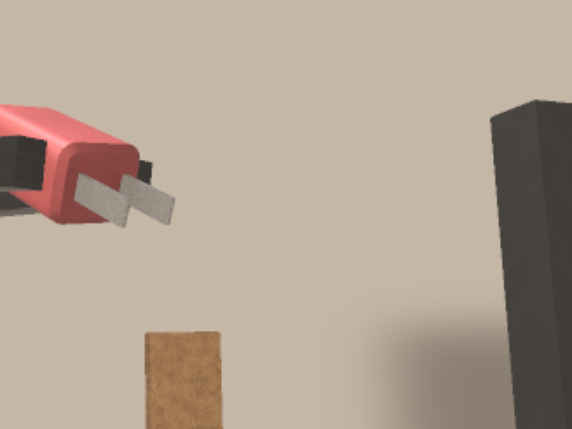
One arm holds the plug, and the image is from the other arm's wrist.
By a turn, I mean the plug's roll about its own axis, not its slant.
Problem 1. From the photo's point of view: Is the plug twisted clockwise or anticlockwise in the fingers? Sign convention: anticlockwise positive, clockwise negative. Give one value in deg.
8
